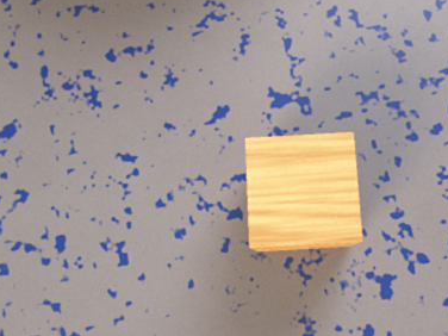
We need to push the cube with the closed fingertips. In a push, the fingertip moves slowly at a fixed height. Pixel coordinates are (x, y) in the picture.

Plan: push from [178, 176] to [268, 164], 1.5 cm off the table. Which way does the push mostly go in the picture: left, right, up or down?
right

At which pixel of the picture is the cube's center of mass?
[302, 196]

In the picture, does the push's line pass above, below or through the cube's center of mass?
Above it

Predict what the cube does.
It slides, and turns clockwise by about 30° (seen from above).
